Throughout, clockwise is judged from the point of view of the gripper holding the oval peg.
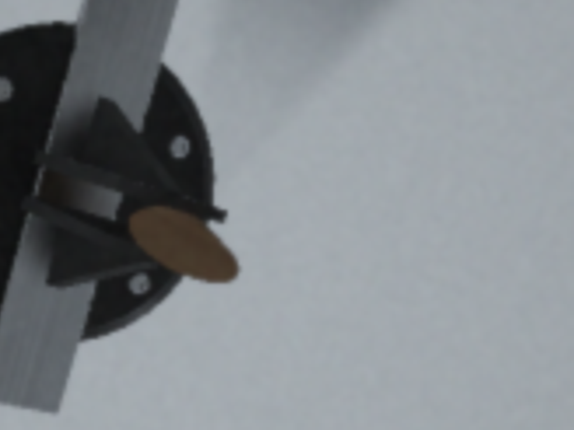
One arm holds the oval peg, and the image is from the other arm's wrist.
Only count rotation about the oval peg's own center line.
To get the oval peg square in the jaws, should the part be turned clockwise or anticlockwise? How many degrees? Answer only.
Clockwise, 12°
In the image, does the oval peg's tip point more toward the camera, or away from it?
Toward
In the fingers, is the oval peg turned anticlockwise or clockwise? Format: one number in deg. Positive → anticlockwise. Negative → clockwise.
+12
